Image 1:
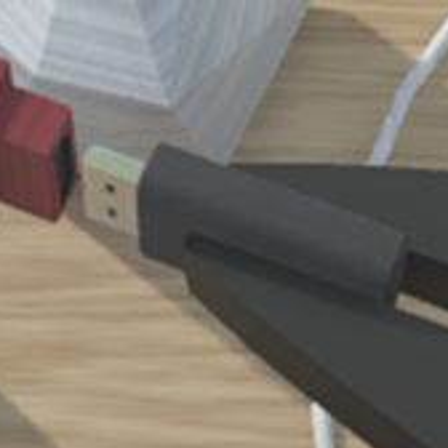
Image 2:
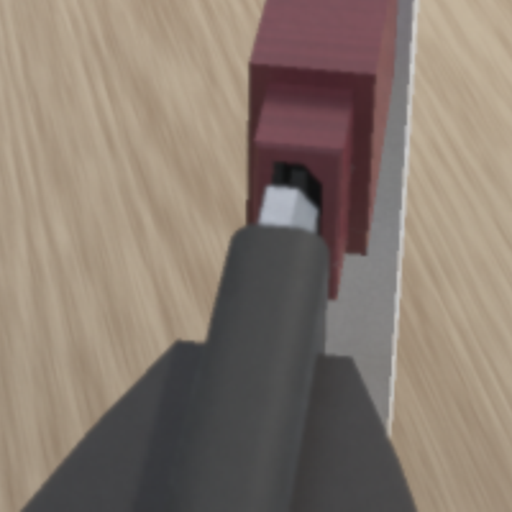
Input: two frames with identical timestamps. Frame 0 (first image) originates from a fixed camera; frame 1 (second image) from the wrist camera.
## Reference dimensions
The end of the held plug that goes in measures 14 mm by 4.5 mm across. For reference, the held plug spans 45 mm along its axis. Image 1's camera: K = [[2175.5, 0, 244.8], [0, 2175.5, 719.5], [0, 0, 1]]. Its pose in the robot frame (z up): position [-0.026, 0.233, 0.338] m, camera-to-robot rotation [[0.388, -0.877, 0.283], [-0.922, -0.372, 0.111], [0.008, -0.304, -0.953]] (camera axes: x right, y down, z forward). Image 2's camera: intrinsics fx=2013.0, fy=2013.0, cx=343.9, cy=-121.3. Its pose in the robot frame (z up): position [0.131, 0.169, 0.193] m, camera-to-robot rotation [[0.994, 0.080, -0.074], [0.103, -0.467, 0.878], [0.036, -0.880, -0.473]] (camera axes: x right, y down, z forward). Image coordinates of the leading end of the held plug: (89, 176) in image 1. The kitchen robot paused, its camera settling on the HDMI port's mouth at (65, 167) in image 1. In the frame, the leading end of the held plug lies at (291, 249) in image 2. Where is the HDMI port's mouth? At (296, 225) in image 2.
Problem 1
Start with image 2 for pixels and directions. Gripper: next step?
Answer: It's lined up and straight, so slide it straight in.
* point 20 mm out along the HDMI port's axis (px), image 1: (198, 218)
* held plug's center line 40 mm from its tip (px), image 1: (359, 278)
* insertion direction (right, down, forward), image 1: [-0.92, -0.37, 0.11]
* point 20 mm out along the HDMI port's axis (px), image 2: (266, 372)
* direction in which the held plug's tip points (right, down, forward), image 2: [0.10, -0.47, 0.88]
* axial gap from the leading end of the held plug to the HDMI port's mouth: 3.6 mm
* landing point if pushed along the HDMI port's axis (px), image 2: (296, 224)
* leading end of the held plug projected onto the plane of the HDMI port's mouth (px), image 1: (65, 167)
